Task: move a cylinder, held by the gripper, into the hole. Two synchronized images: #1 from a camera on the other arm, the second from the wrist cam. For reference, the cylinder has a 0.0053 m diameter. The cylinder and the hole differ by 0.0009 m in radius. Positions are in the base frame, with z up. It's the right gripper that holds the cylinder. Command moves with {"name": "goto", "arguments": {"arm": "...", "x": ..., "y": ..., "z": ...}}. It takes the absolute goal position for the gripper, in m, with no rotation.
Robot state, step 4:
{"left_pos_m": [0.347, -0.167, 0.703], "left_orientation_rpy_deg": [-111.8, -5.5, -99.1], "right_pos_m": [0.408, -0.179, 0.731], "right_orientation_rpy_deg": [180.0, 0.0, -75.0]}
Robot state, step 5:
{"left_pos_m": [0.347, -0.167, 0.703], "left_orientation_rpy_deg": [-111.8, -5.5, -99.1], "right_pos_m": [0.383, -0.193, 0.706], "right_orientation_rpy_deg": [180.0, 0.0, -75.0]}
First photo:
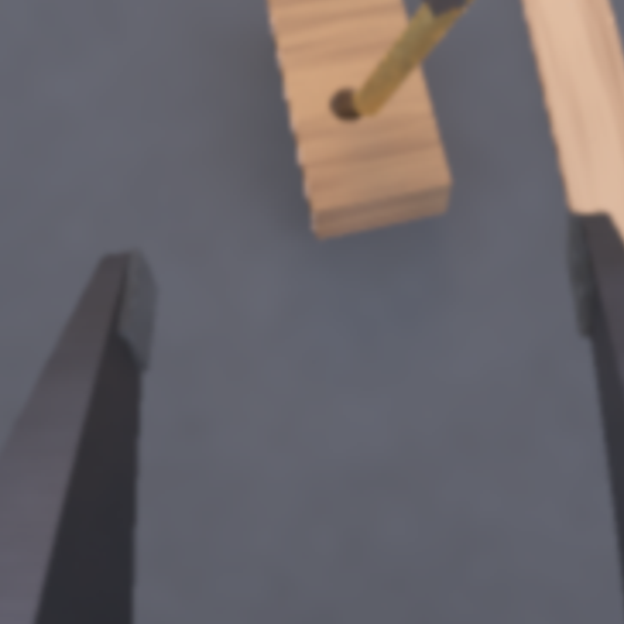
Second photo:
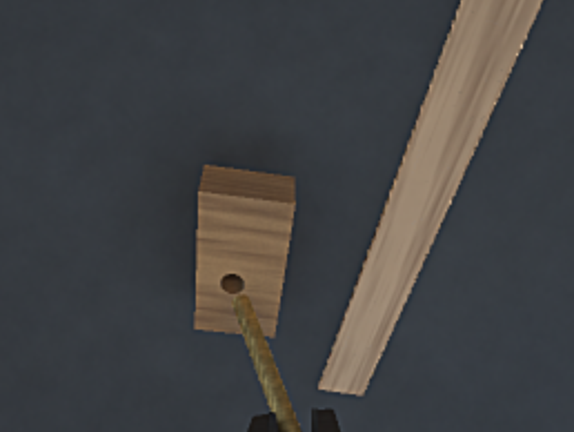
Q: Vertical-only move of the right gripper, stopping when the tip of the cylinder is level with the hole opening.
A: {"name": "goto", "arguments": {"arm": "right", "x": 0.383, "y": -0.193, "z": 0.702}}

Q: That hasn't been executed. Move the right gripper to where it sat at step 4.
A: {"name": "goto", "arguments": {"arm": "right", "x": 0.408, "y": -0.179, "z": 0.731}}

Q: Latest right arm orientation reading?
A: [180.0, 0.0, -75.0]
